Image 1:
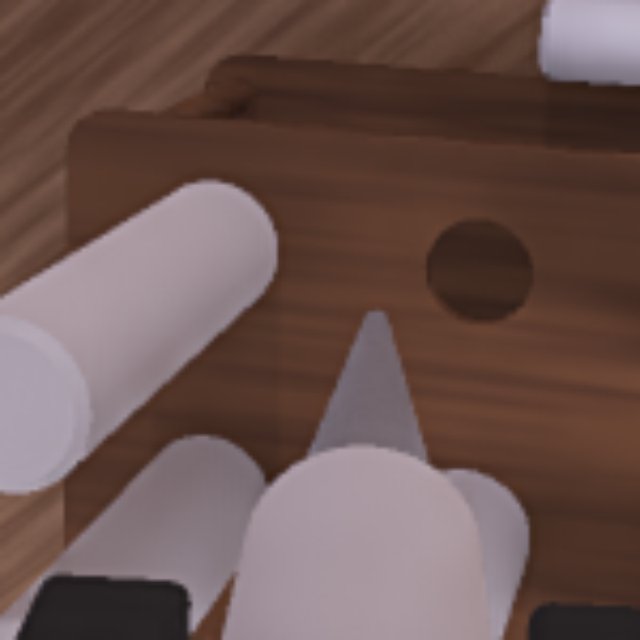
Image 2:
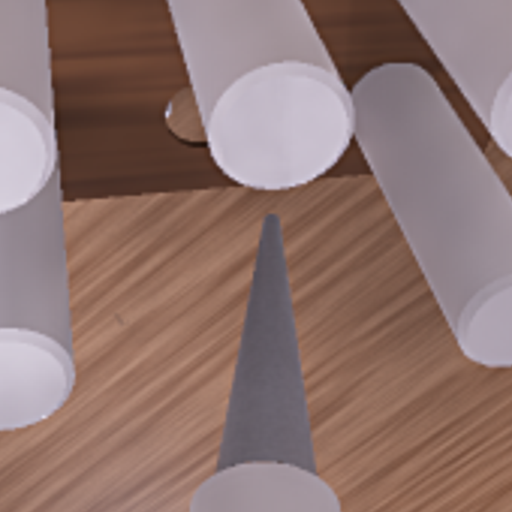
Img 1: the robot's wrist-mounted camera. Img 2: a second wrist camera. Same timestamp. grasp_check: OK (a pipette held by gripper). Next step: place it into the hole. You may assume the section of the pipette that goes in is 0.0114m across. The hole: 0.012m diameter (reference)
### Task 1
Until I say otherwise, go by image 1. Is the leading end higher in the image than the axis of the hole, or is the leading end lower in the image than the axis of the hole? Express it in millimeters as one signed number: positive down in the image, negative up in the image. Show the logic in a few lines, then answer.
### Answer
Leading end at x=376, y=321, hole at x=478, y=272
Gap along the axis ≈ 26.0 mm
Pushed straight in, it lands at x=430, y=252
Its miss has a component of 17.2 px up in the image
Scale that way ≈ 8.8 px/mm
Offset = 17.2 / 8.8 = 2.0 mm
So: -2.0
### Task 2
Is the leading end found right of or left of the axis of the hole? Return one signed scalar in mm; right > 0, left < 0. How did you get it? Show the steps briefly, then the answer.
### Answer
Leading end at x=376, y=321, hole at x=478, y=272
Gap along the axis ≈ 26.0 mm
Pushed straight in, it lands at x=430, y=252
Its miss has a component of 48.4 px left
Scale that way ≈ 8.97 px/mm
Offset = 48.4 / 8.97 = 5.4 mm
So: -5.4
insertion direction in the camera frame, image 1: [0.23, -0.18, 0.96]
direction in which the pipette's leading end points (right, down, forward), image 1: [0.01, -0.19, 0.98]
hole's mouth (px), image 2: x=204, y=115
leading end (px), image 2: x=271, y=220
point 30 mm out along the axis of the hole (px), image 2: x=237, y=231
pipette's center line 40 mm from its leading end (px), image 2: x=266, y=445
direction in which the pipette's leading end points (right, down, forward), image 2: [0.01, -0.53, 0.85]
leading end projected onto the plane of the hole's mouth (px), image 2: x=238, y=122
